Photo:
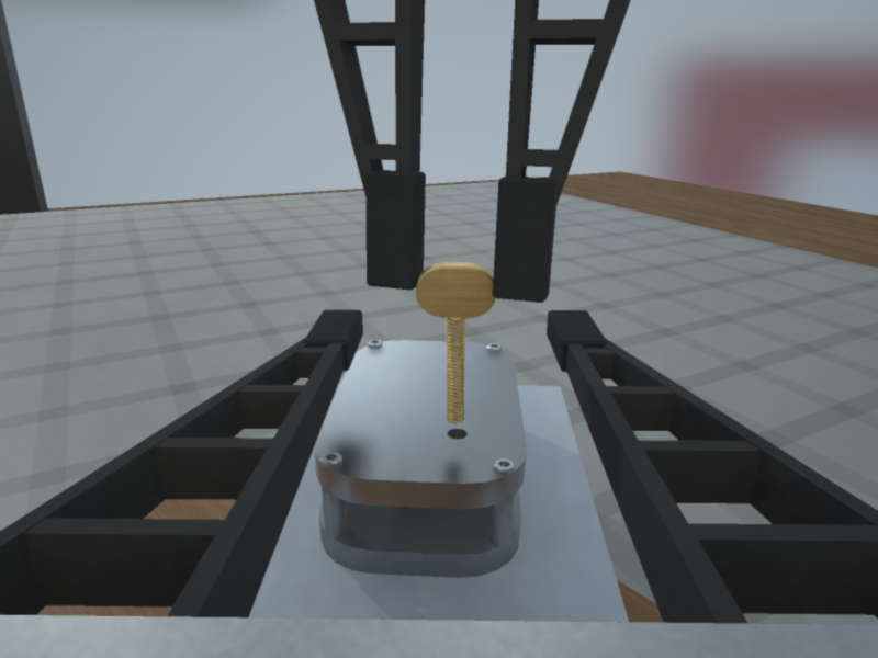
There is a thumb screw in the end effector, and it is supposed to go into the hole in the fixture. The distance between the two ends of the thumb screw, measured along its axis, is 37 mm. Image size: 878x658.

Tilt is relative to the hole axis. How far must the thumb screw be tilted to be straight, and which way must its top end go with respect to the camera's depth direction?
6 degrees, top end away from the camera
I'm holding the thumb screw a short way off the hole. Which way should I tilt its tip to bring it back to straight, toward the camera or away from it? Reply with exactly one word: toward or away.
toward
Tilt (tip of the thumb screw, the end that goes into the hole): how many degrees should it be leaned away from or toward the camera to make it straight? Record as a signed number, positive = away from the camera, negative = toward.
-6°
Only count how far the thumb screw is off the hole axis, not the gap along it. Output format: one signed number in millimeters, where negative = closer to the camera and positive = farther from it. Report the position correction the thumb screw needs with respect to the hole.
3.8
